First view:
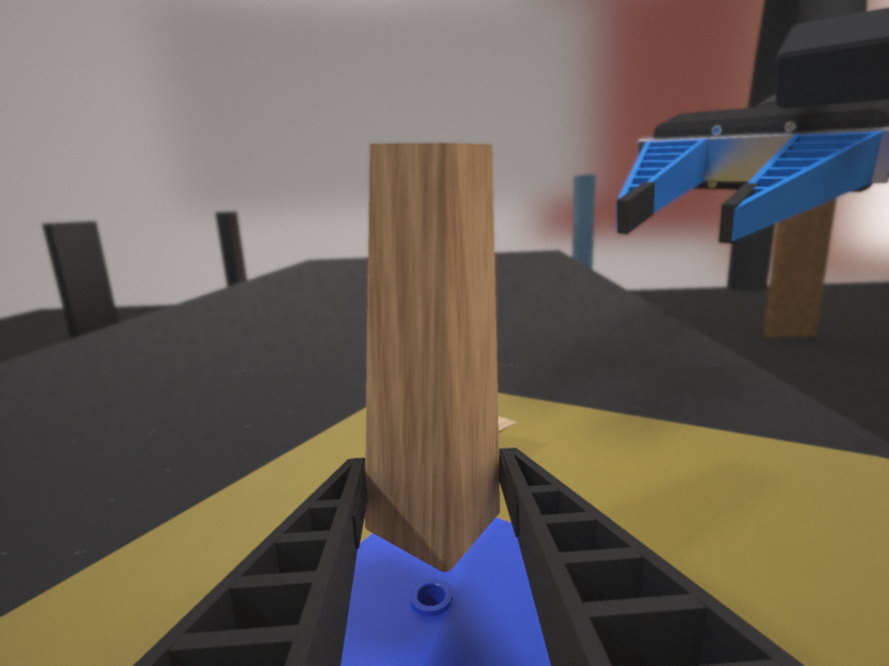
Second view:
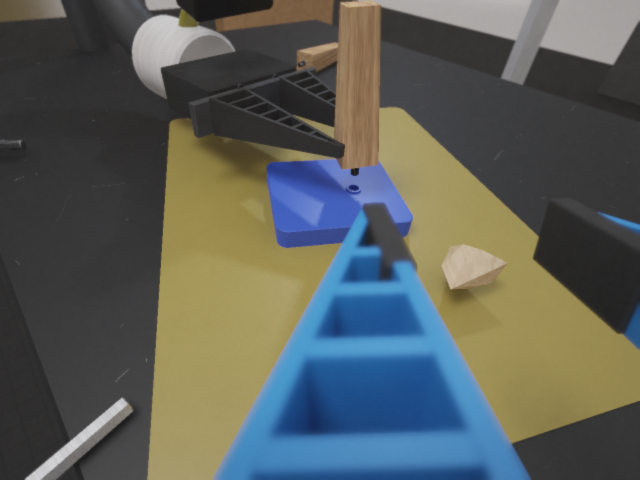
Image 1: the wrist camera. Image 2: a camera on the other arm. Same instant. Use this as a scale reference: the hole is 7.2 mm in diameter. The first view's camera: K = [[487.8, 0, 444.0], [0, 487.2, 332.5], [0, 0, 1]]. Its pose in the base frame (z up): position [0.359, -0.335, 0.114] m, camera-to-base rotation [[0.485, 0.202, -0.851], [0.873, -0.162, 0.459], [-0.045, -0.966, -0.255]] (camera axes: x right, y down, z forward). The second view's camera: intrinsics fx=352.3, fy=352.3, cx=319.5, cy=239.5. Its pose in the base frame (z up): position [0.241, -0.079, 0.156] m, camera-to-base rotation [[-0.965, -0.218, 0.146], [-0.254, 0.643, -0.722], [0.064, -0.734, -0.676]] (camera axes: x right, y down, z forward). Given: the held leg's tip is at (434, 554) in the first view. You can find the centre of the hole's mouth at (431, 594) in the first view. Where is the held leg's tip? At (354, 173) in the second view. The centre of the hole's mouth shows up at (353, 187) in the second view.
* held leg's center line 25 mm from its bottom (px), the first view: (433, 472)
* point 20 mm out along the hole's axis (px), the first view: (426, 527)
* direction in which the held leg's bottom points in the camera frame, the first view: [0.00, 0.94, 0.35]
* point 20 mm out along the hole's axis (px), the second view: (357, 162)
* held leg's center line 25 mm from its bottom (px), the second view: (355, 139)
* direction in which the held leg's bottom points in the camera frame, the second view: [0.04, 0.75, 0.66]
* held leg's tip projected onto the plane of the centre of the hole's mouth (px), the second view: (352, 188)
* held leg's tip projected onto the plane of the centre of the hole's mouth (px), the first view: (436, 593)
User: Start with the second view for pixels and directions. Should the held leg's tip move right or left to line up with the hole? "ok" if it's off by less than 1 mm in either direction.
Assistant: ok
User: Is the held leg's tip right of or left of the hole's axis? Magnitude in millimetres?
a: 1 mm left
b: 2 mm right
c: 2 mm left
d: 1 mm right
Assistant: a
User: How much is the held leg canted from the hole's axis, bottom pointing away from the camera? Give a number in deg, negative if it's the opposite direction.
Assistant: -1
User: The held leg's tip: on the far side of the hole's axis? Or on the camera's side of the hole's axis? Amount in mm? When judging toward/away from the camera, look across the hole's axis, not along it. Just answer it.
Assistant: 1 mm to the camera's side
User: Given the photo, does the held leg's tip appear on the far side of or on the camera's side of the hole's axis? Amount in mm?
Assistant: 1 mm to the camera's side
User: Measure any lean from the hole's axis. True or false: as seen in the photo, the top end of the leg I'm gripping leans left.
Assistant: True
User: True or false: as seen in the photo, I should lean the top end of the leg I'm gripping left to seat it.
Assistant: False
